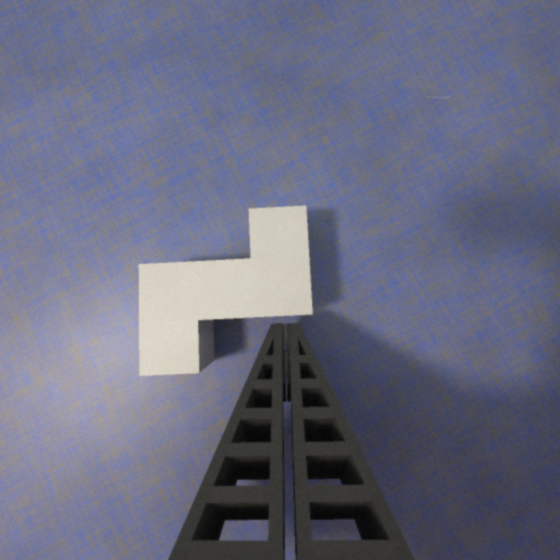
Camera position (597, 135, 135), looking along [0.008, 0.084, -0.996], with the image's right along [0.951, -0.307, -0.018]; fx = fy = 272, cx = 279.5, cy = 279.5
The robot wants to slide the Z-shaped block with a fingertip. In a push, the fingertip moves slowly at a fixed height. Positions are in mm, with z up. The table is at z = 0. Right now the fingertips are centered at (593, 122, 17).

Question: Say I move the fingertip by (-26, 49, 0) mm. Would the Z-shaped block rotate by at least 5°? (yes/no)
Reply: yes

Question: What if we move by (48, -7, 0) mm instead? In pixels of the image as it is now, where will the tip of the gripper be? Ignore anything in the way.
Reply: (397, 314)
